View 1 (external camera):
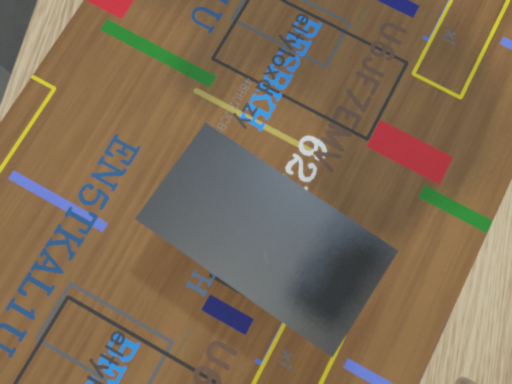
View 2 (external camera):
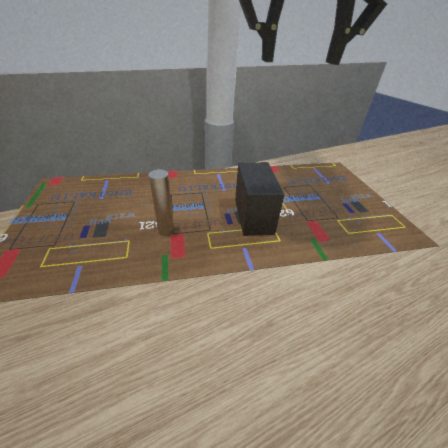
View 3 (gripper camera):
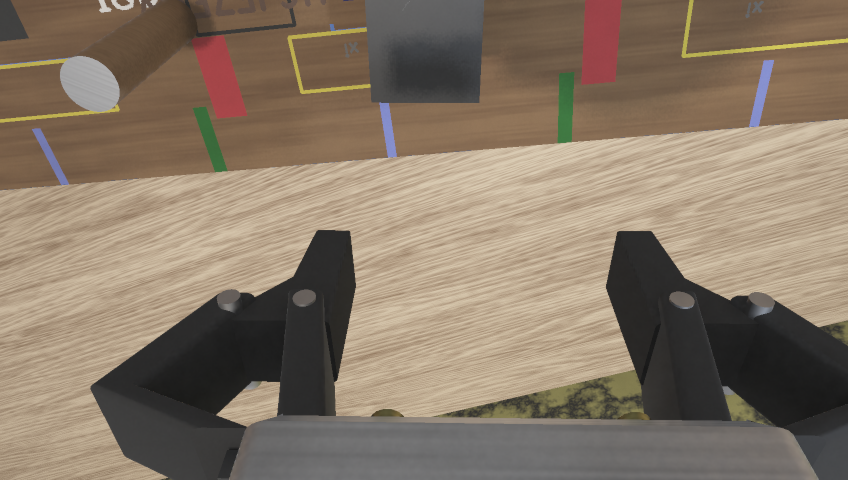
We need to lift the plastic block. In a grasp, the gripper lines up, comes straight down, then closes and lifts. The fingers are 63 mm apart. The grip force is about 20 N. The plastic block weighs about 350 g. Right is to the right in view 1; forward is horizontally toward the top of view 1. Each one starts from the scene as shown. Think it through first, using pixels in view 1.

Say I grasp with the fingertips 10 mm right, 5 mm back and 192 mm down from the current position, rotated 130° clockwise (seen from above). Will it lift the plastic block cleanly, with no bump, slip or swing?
Open fingertips: (330, 193) and (369, 313)
Their height above the table: 36 mm
Way in: clear.
The fingers overlap it by 40 mm from their tips.
They meet a corner or a slope.
That's too steep for friction to hold.
Answer: No

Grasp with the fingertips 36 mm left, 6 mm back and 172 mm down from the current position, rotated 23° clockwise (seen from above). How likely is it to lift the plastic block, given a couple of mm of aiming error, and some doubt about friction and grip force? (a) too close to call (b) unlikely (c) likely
Open fingertips: (200, 290) and (315, 215)
Their height above the table: 56 mm
Way in: a finger hits the plastic block at (310, 193).
Answer: b

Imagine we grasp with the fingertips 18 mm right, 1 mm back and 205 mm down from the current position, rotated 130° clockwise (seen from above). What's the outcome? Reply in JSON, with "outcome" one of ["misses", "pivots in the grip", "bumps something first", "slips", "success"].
Open fingertips: (338, 190) and (376, 303)
Their height above the table: 23 mm
Way in: clear.
The fingers overlap it by 52 mm from their tips.
They meet a corner or a slope.
That's too steep for friction to hold.
Answer: {"outcome": "slips"}

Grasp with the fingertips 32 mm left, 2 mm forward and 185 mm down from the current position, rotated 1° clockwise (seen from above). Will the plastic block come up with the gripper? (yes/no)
Open fingertips: (229, 292) and (302, 187)
Their height above the table: 43 mm
Way in: clear.
The fingers overlap it by 32 mm from their tips.
Width at the pads: 51 mm
Once gripped, the pads press on it head-on.
Weight: about 350 g
Center of mass: (263, 240), 2 mm horizontally from the middle of where it's gripped
The pads can hold that.
Answer: yes

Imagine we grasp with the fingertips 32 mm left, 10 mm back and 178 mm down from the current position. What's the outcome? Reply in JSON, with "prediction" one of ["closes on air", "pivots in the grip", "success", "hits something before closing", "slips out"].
Open fingertips: (230, 319) and (304, 207)
Their height above the table: 50 mm
Way in: a finger hits the plastic block at (294, 187).
Answer: {"prediction": "hits something before closing"}

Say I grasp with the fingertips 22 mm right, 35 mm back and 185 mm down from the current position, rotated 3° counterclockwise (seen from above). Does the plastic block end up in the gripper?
Open fingertips: (348, 374) and (410, 258)
Their height above the table: 43 mm
Way in: clear.
Between the pads: nothing. They close 6 mm to the side of it.
Answer: No
